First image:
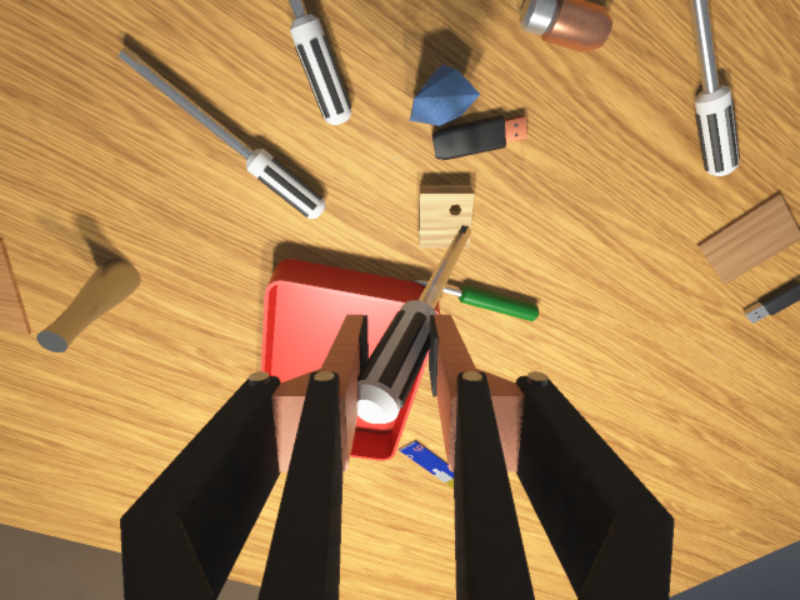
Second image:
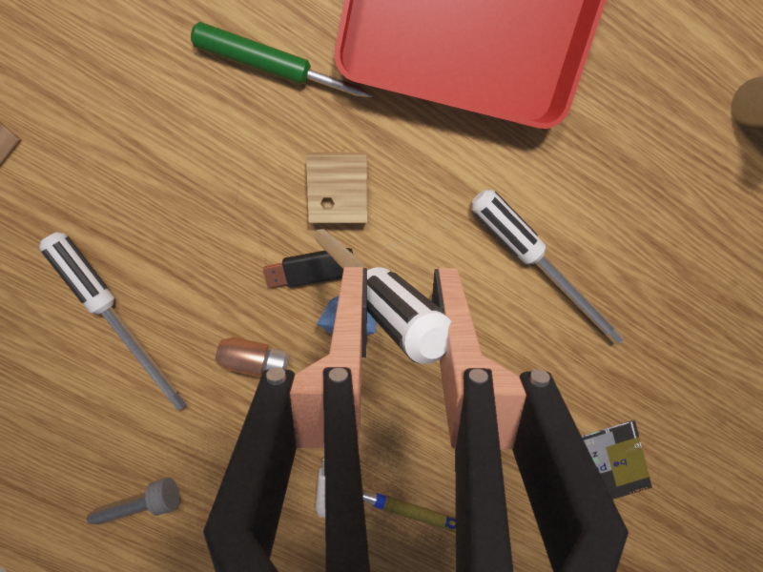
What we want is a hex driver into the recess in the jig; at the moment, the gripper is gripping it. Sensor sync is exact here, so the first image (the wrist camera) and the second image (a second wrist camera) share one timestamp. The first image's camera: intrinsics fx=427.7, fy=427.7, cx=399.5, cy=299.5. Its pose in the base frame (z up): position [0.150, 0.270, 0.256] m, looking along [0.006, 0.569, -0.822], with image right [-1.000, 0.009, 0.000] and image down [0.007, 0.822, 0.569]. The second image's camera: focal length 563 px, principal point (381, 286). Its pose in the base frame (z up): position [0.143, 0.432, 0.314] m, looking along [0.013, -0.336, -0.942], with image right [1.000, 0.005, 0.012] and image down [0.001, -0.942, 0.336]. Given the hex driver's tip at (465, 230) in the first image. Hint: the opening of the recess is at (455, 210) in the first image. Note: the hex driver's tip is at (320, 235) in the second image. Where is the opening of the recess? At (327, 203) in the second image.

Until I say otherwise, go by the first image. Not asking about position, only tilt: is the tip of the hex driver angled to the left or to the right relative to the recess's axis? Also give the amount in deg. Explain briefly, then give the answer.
Tip at (465, 230)
50 mm back along its center line: (439, 279)
If it were straight, that would be at (480, 283)
The difference has a component of 38.7 px to the left
At about 2.42 px/mm, that's 38.7 / 2.42 = 16.0 mm
Its back end leans asin(16.0 / 50) = 19° that way, so its tip points to the right
Answer: Right, 19°
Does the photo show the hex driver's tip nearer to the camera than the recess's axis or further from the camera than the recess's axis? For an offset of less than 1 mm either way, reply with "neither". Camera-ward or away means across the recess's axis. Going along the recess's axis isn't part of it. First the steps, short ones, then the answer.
The first image: tip at (465, 230), recess at (455, 210)
The second image: tip at (320, 235), recess at (327, 203)
Let g be the gap along the axis, d the offset away from the first image's camera, and s the offset to the right in the first image
s ≈ 2.2 mm
In the first image it looks 11.3 mm out along the axis: 0.4 g + 0.91 d - 0.01 s = 11.3
In the second image it looks 14.9 mm out along the axis: 0.21 g - 0.74 d + 0.64 s = 14.9
Solving: g = 42.4 mm, d = -6.2 mm
Answer: Nearer
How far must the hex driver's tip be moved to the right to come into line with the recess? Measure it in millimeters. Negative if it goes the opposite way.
-2.2
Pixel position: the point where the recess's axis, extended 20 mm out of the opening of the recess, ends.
(459, 224)
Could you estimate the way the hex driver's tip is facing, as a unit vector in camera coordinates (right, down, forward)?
[0.34, -0.54, 0.77]
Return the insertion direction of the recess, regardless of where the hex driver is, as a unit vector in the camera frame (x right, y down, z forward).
[0.00, -0.57, 0.82]
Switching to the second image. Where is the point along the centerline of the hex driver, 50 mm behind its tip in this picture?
(352, 265)
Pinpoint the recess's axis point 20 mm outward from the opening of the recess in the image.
(324, 211)
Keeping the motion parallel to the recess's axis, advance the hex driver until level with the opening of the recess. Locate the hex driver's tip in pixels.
(327, 215)
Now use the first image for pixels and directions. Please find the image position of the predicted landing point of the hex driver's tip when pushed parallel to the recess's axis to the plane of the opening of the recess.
(456, 199)
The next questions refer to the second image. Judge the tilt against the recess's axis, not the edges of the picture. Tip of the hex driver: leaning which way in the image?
Left
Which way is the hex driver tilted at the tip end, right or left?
Left
